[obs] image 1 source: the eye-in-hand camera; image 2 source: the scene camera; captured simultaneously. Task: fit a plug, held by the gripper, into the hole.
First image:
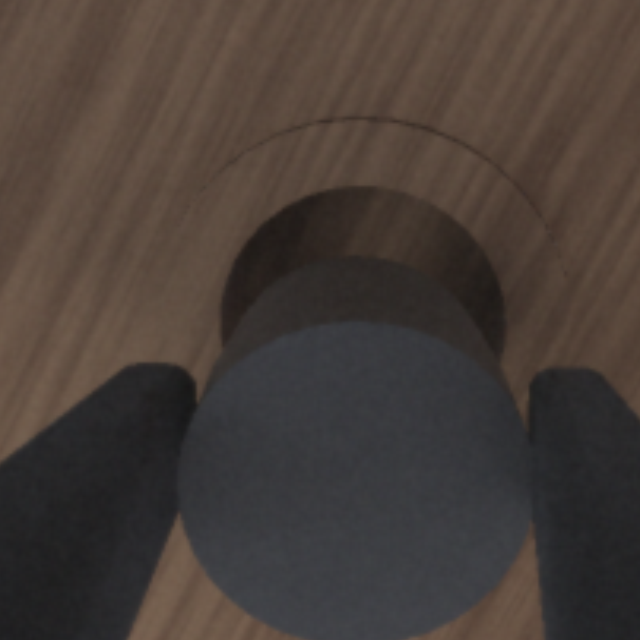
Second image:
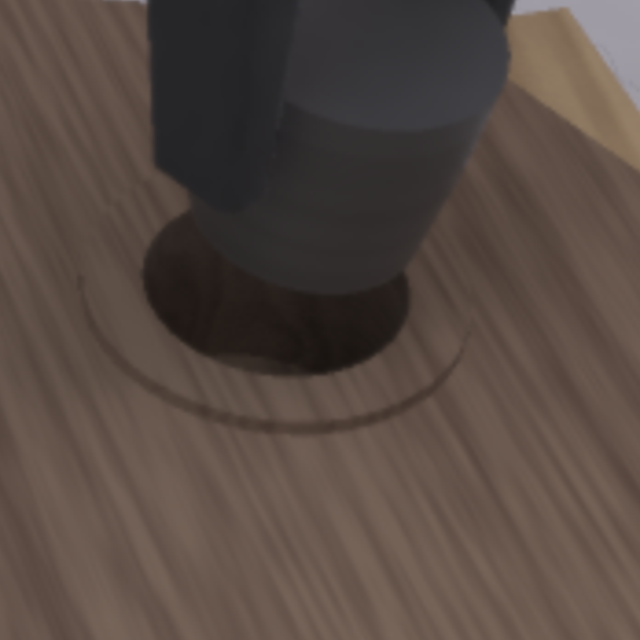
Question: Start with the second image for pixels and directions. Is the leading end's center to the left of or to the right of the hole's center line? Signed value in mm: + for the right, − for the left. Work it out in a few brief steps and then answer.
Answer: Leading end at [304, 210], hole at [275, 283]
Gap along the axis ≈ 11.4 mm
Pushed straight in, it lands at [289, 292]
Its miss has a component of 15.5 px to the right
Scale that way ≈ 9.83 px/mm
Offset = 15.5 / 9.83 = 1.6 mm
Answer: 1.6
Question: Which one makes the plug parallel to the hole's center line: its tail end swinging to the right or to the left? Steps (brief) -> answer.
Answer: Leading end at [304, 210]
20 mm back along its center line: [352, 60]
If it were straight, that would be at [331, 55]
The difference has a component of 21.5 px to the right
At about 10.56 px/mm, that's 21.5 / 10.56 = 2.0 mm
Its tail end leans asin(2.0 / 20) = 6° that way, so its leading end points to the left
Answer: Left
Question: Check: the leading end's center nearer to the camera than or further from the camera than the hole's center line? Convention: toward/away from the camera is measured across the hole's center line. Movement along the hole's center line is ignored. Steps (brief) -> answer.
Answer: The second image: leading end at [304, 210], hole at [275, 283]
The first image: leading end at [357, 379], hole at [363, 326]
Let g be the gap along the axis, d the offset away from the second image's camera, and s the offset to the right in the second image
s ≈ 1.6 mm
In the second image it looks 7.7 mm out along the axis: 0.74 g + 0.67 d = 7.7
In the first image it looks 4.8 mm out along the axis: 0.27 g - 0.7 d + 0.67 s = 4.8
Solving: g = 11.3 mm, d = -1.0 mm
Answer: Nearer
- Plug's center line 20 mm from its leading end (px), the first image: [357, 469]
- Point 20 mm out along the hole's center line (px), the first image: [351, 386]
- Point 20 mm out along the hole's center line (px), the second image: [300, 136]
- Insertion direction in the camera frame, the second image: [0.00, 0.72, 0.69]
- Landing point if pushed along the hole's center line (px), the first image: [363, 345]
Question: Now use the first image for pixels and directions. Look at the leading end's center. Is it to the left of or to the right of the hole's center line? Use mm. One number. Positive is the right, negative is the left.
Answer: 0.4
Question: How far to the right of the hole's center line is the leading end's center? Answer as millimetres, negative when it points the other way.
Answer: 0.4
